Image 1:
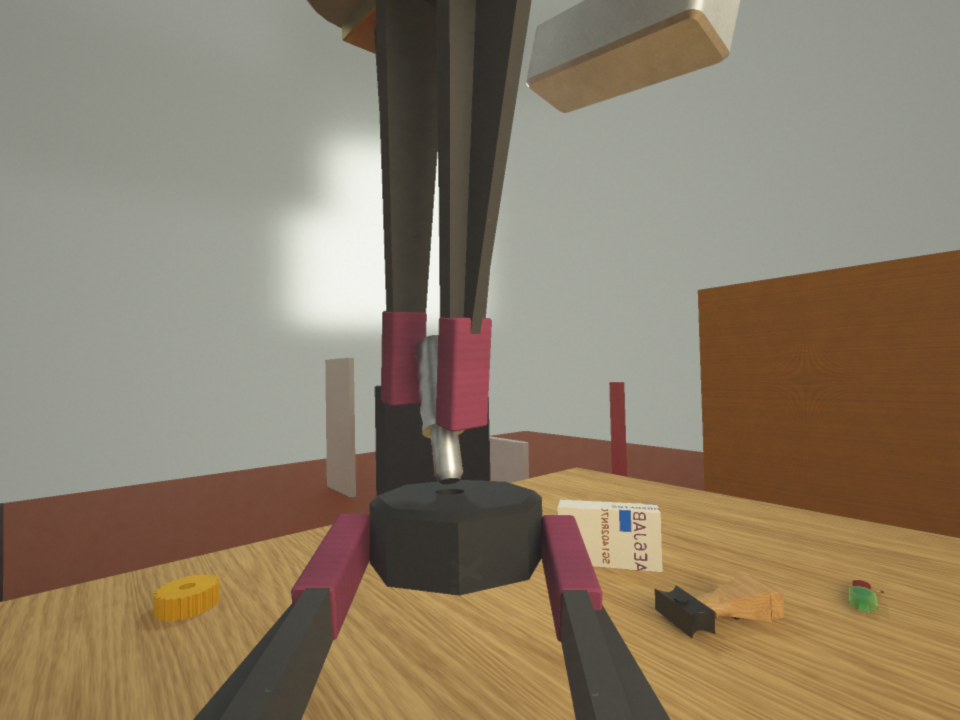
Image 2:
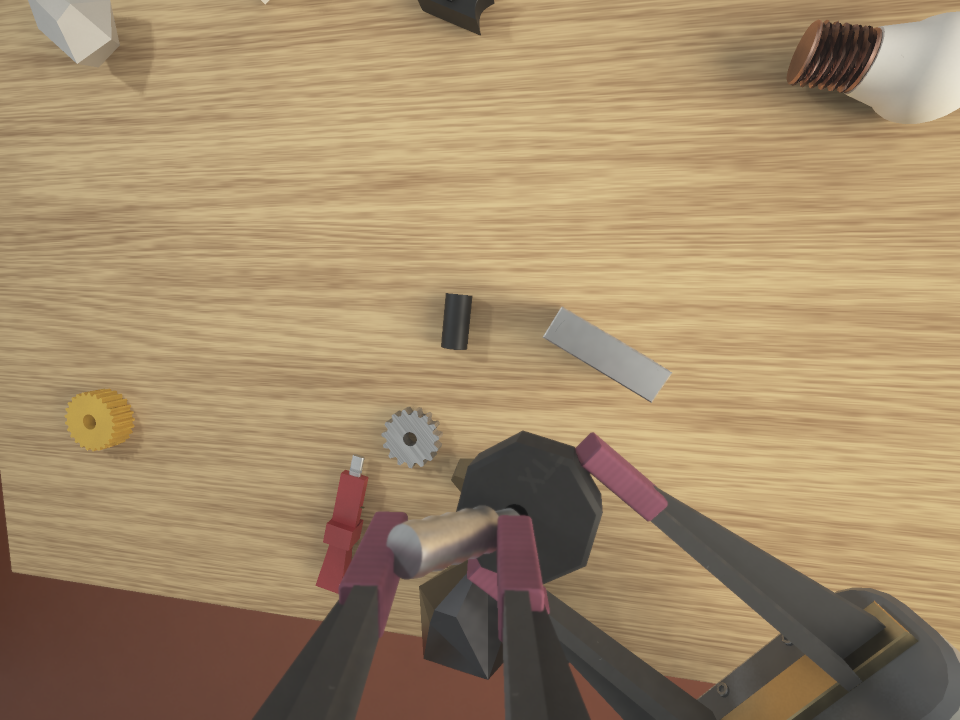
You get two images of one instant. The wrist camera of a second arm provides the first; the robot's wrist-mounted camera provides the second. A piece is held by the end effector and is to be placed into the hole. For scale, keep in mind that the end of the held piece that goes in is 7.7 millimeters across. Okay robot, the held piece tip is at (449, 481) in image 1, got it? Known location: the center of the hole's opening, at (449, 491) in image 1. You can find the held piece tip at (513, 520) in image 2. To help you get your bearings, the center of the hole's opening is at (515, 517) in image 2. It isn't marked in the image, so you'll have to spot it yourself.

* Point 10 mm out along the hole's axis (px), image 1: (449, 454)
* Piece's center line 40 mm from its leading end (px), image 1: (435, 356)
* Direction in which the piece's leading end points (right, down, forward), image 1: [0.15, 0.85, -0.51]
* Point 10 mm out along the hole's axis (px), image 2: (510, 531)
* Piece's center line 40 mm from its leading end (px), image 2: (417, 547)
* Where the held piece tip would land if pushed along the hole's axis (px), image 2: (515, 516)
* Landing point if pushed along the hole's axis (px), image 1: (449, 491)
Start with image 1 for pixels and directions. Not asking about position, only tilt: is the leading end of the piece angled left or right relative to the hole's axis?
Right
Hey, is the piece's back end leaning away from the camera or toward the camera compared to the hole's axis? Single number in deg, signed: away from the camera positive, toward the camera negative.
+26
